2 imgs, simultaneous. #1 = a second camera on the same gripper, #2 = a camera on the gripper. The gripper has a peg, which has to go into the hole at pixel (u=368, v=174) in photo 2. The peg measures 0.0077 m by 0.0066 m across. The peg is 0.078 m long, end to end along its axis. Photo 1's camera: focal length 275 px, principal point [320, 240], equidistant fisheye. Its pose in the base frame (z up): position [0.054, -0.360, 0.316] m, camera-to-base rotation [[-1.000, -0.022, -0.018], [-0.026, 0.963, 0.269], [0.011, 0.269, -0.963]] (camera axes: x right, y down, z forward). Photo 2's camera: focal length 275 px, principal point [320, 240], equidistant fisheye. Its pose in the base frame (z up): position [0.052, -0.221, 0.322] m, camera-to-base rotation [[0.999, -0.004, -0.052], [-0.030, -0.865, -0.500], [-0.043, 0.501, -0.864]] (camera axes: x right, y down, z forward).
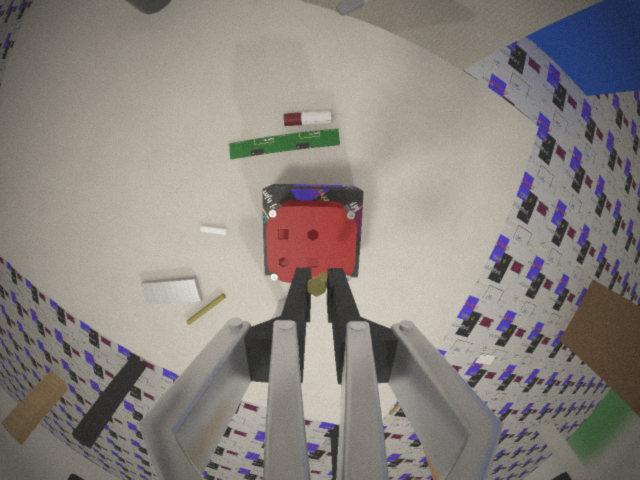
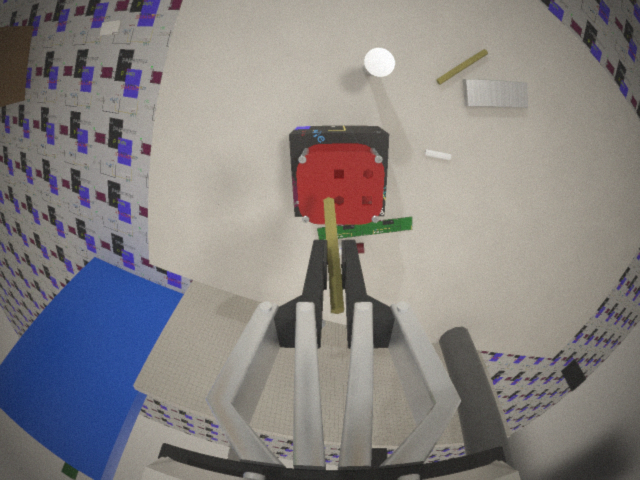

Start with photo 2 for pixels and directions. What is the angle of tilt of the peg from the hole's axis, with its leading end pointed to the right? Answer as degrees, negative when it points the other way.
0
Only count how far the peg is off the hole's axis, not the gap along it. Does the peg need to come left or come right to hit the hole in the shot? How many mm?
Right, 32 mm
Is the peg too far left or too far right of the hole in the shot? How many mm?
Left, 32 mm
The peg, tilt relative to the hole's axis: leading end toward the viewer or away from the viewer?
Toward
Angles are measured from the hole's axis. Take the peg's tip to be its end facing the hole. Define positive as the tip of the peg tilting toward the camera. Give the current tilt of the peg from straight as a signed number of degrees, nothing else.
21
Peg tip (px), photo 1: [323, 277]
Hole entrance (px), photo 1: [283, 262]
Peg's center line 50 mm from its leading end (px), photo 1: [320, 282]
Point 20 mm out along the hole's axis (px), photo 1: [280, 271]
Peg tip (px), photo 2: [328, 201]
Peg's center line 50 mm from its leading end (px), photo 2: [333, 263]
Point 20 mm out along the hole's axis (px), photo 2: [371, 181]
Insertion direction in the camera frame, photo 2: [0.04, -0.50, 0.86]
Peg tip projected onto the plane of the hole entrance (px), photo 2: [329, 181]
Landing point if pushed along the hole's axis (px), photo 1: [322, 256]
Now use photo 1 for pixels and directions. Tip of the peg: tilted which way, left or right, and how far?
6° to the right
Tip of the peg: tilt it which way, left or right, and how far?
6° to the left
